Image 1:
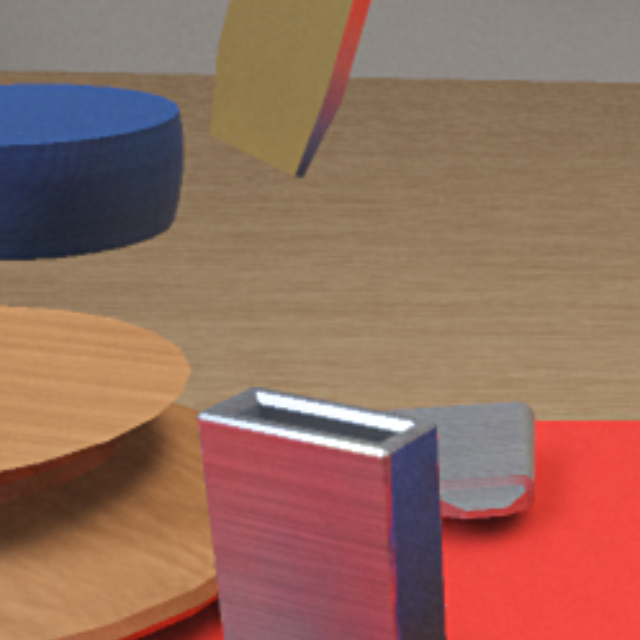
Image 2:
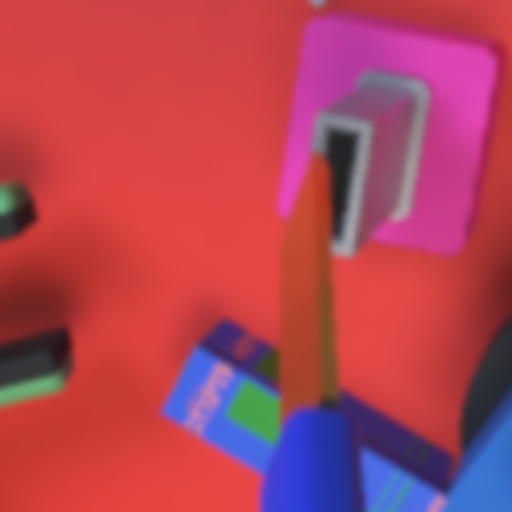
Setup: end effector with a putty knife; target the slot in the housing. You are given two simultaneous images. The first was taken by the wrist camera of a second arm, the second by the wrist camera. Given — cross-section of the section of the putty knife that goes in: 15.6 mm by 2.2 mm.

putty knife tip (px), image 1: (255, 156)
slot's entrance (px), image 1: (316, 417)
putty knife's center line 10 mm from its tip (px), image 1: (284, 53)
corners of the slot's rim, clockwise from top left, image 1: (230, 409), (258, 395), (404, 424), (377, 439)
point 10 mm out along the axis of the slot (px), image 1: (308, 323)
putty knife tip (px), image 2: (303, 186)
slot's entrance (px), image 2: (334, 185)
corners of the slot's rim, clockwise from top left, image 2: (328, 129), (357, 135), (340, 241), (312, 235)
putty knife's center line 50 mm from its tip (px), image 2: (306, 372)
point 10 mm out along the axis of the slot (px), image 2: (319, 197)
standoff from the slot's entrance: 26 mm
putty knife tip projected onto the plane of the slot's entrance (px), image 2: (341, 157)
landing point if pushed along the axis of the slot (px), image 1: (279, 407)
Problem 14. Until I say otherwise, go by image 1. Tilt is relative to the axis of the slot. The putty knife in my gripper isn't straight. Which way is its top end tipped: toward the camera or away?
Away from the camera.
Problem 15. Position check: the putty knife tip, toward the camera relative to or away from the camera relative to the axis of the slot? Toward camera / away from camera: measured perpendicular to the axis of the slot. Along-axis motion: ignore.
away
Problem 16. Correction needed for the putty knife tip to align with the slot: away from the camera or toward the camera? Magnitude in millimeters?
toward, 3 mm
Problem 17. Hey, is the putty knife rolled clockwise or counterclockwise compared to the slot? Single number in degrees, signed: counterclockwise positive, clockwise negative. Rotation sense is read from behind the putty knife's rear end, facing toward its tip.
-12
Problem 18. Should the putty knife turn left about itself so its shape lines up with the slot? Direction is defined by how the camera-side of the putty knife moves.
no
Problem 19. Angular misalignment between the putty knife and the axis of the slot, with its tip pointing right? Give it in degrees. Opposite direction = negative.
-21
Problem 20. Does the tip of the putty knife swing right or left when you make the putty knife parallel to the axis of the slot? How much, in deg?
right, 21°
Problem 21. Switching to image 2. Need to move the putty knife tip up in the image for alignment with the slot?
no
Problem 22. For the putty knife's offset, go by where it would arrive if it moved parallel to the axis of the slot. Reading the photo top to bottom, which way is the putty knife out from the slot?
Toward the top
